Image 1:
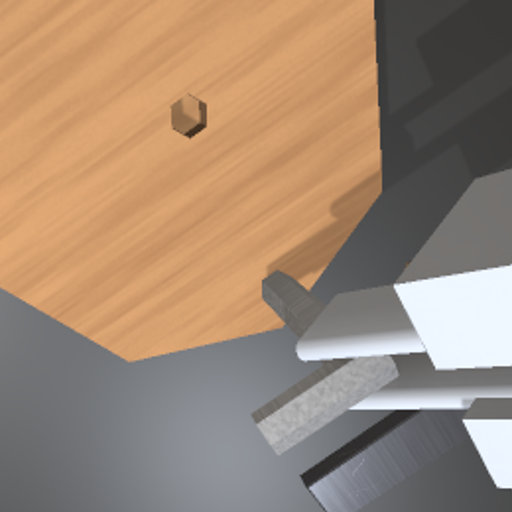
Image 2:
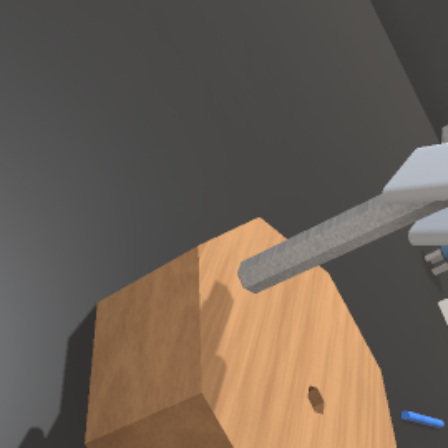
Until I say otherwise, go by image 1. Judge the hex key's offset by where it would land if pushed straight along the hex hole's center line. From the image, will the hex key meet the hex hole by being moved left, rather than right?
Yes
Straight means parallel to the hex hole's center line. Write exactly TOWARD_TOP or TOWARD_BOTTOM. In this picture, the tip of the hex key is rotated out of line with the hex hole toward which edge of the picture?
TOWARD_BOTTOM
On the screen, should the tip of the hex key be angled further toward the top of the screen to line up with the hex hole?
Yes
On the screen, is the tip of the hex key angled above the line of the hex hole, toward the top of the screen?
No
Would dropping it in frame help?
No
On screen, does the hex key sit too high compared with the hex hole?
No
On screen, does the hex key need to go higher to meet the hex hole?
Yes
